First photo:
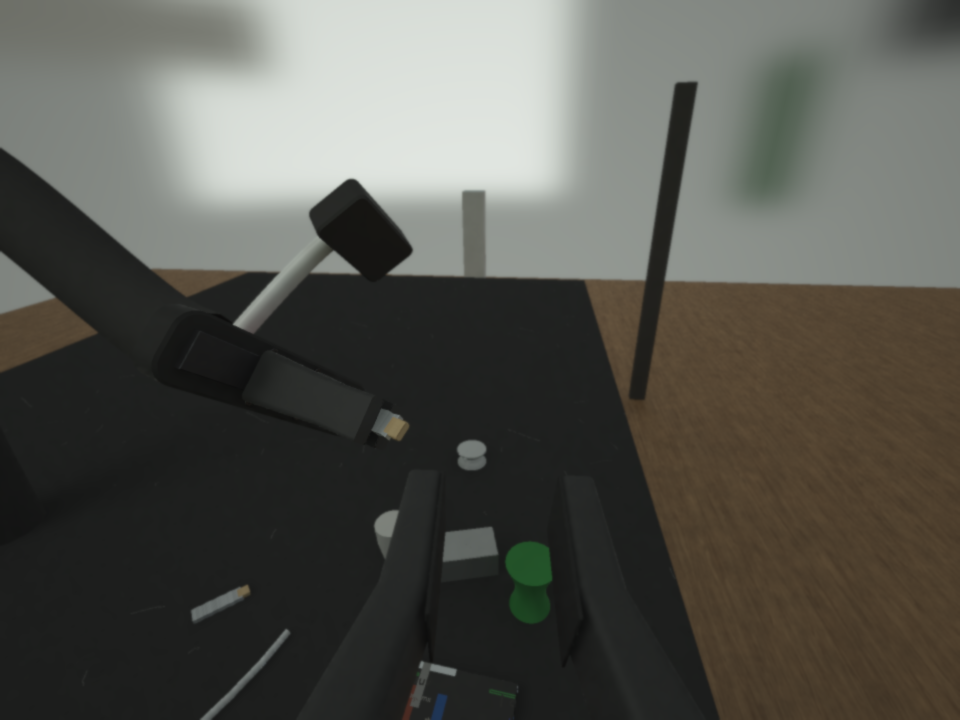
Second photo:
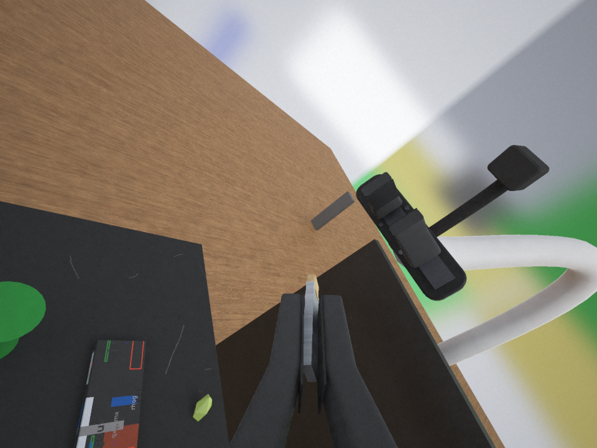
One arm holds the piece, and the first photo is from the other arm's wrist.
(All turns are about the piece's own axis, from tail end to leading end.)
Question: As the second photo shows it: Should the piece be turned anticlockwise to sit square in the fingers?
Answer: No
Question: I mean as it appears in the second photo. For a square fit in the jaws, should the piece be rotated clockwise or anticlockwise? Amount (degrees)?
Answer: 14.2° clockwise
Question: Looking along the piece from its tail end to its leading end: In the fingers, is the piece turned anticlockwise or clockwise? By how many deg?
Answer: 14.2° anticlockwise
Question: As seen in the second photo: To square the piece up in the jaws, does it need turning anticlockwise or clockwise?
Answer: Clockwise
